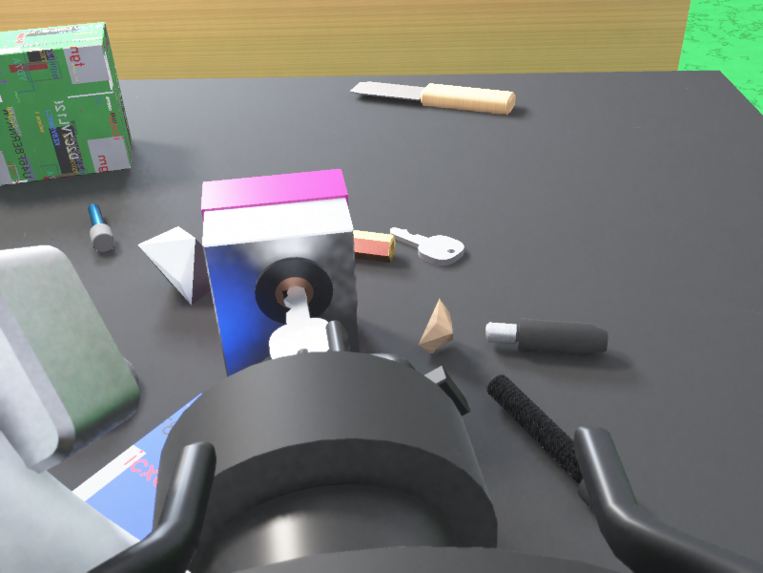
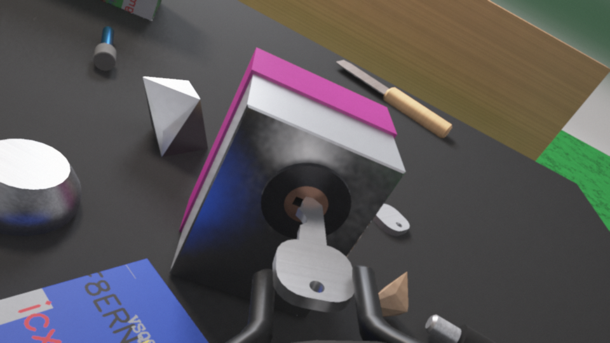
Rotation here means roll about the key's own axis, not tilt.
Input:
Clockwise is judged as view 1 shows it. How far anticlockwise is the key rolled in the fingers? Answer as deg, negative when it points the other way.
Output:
-19.2

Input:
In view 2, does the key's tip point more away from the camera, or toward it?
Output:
Away

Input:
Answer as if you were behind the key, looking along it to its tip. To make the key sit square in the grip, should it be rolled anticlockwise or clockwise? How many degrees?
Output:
19.2° anticlockwise

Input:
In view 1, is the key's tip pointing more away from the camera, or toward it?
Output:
Away
